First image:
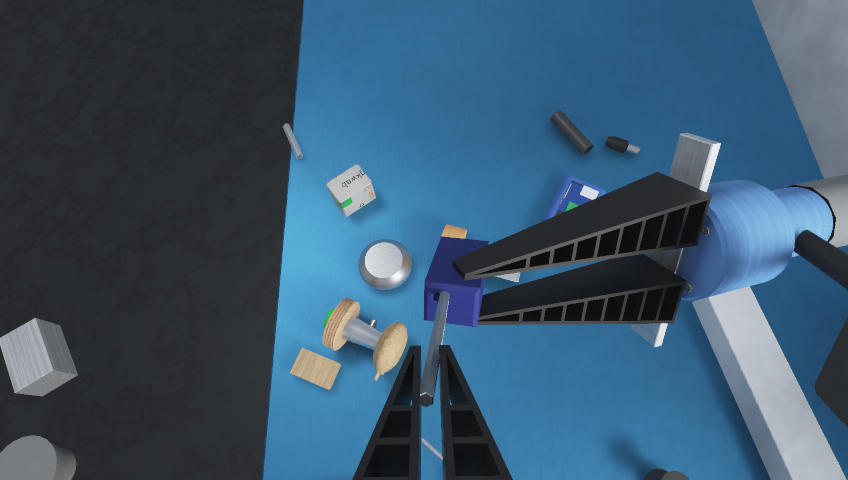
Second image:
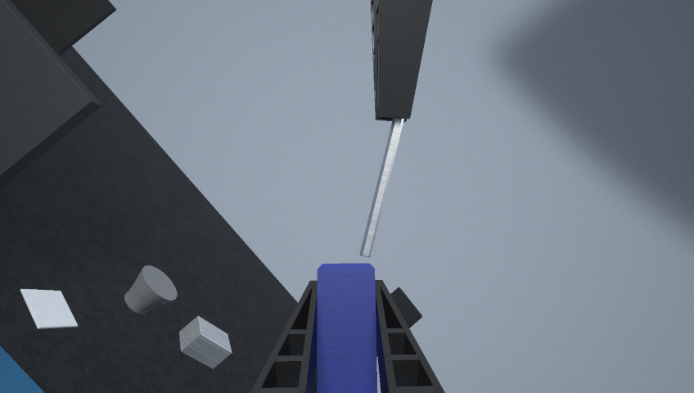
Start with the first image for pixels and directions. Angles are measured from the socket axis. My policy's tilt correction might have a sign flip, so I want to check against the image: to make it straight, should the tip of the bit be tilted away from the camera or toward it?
The tip should be tilted toward the camera.

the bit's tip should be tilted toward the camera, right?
yes

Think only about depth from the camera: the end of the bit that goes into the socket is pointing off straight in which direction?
Away from the camera

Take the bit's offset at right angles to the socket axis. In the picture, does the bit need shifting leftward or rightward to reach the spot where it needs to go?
It needs shifting leftward.

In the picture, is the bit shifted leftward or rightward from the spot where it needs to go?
It's shifted rightward.

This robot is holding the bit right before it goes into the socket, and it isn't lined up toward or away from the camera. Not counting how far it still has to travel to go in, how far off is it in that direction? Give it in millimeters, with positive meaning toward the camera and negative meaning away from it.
+4.3 mm

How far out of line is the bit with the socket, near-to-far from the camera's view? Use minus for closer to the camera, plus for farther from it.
-4.3 mm

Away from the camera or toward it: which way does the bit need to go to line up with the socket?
away

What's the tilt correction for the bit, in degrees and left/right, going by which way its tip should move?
1.8° right

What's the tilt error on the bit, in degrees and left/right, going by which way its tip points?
1.8° left

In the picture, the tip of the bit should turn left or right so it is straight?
right
